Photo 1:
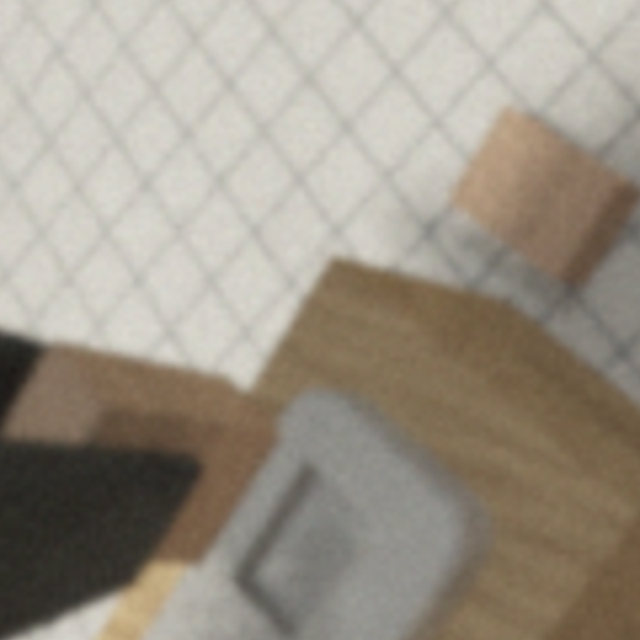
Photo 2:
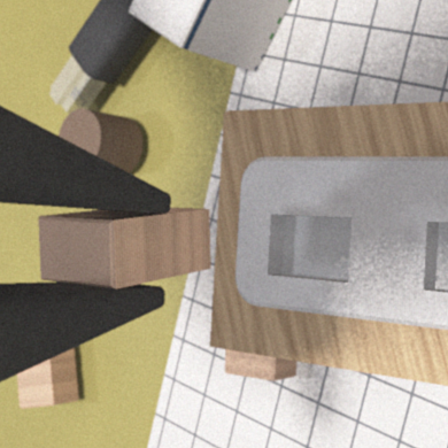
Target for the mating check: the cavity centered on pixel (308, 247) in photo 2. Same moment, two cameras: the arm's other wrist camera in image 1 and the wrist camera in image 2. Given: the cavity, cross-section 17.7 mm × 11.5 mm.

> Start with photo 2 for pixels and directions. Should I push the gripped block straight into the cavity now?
Not yet. Tilt the gripped block's back end 7° toward the top of the picture, pivoting on its leading end. Shift the gripped block 1.2 mm toward the bottom of the picture and 11.5 mm to the near side. Then slide it straight in.
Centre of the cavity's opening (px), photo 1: [297, 552]
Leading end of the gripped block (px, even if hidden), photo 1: [219, 471]
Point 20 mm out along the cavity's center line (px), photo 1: [178, 557]
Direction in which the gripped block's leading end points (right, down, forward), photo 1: [0.62, 0.14, 0.77]
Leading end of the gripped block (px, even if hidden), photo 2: [175, 236]
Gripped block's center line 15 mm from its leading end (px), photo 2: [108, 246]
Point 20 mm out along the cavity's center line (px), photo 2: [241, 245]
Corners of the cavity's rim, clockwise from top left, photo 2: [270, 214], [351, 217], [348, 282], [267, 274]
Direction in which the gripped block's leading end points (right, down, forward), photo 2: [0.55, -0.07, 0.83]
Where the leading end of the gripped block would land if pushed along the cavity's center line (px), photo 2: [257, 239]
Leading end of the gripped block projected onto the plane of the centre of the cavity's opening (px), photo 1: [355, 475]
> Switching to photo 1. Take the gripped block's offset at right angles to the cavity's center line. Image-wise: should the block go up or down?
Down
